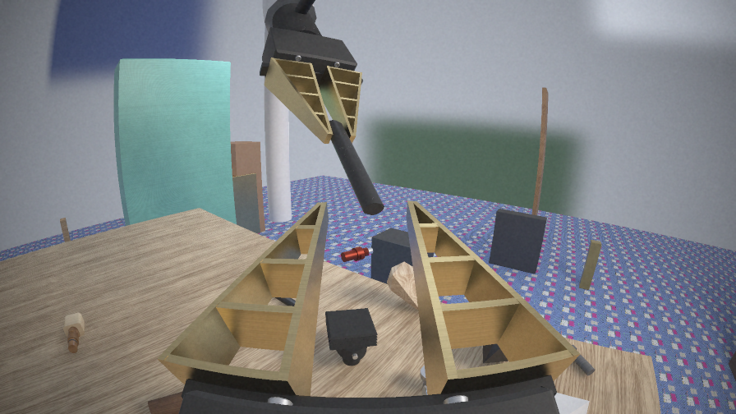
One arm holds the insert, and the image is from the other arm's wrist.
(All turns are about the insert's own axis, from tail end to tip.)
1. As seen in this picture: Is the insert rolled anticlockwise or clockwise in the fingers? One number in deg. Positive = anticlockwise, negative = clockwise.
-20
